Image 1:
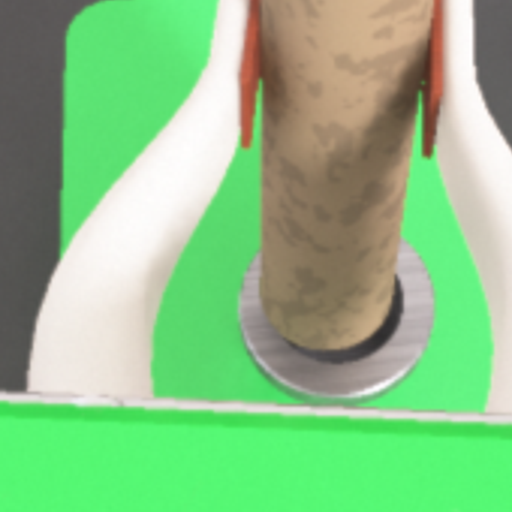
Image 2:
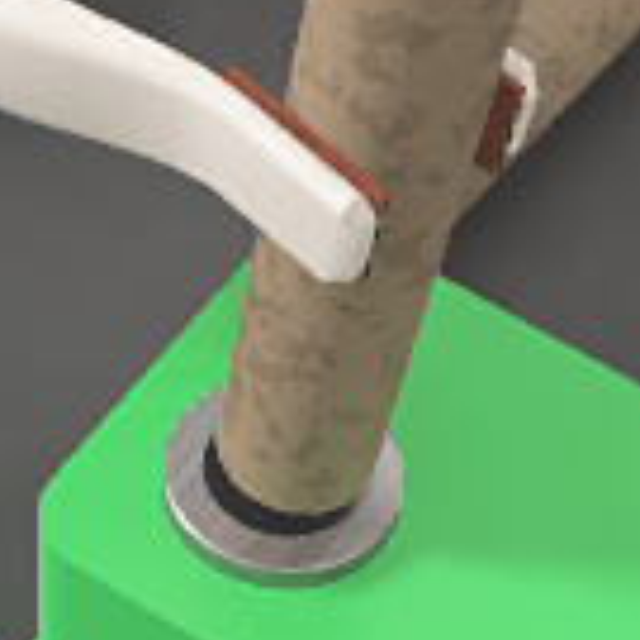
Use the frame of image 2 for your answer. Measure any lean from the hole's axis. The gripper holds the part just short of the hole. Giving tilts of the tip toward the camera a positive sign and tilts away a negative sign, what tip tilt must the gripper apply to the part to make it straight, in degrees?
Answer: +3°
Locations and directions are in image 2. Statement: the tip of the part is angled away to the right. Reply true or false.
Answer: false
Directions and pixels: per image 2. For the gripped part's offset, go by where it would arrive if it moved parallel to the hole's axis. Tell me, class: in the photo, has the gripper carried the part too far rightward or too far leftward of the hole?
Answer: It has carried it too far rightward.
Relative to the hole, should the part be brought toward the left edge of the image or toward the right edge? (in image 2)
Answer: It should be brought toward the left edge.
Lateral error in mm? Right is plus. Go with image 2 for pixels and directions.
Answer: 1 mm
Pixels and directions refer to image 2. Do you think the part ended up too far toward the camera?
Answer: No
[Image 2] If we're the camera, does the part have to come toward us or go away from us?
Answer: toward us
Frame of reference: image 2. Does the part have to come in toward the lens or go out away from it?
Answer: in
